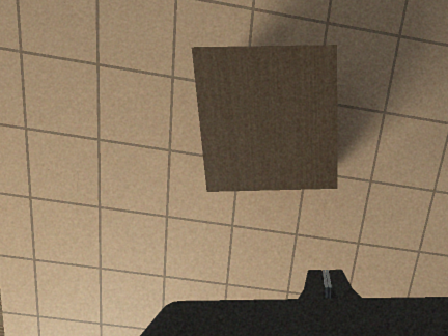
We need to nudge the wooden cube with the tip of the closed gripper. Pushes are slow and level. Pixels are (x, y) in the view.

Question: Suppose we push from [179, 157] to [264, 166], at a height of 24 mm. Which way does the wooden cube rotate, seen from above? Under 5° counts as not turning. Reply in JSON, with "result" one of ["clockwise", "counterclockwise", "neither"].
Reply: {"result": "counterclockwise"}
